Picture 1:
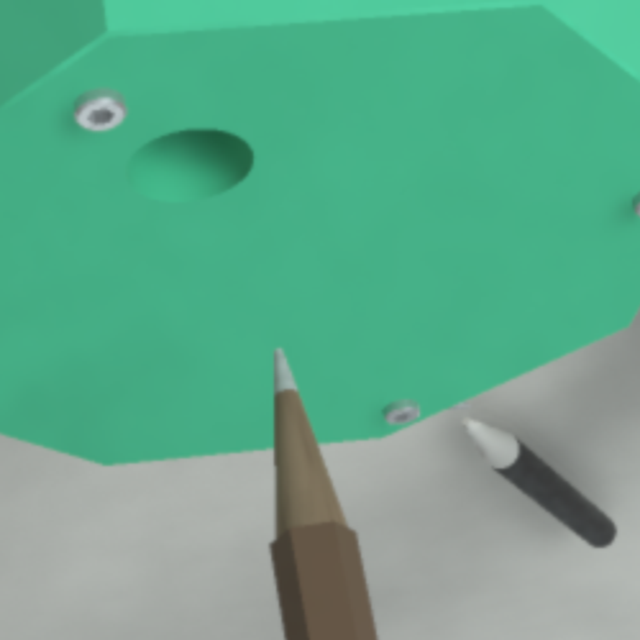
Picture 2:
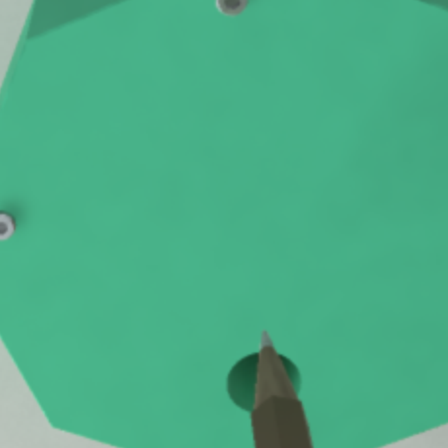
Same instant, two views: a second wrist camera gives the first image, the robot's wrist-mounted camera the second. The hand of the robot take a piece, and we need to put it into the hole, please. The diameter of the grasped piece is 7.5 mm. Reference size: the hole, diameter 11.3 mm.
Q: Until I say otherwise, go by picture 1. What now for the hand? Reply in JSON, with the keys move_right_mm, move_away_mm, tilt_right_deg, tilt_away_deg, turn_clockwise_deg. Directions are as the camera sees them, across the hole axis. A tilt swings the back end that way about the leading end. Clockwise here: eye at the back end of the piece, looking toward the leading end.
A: {"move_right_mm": -5.0, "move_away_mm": -15.9, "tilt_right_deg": 0, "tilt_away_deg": 0, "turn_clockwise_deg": 0}
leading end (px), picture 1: (278, 350)
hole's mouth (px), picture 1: (189, 166)
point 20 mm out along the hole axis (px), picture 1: (222, 374)
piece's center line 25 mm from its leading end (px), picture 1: (328, 623)
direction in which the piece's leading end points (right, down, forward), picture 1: [-0.12, -0.82, 0.57]
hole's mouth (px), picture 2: (263, 383)
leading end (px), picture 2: (264, 332)
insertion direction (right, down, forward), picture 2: [0.00, -0.34, 0.94]
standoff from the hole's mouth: 10.9 mm
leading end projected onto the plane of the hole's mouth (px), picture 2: (256, 287)
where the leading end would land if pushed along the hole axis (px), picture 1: (259, 248)
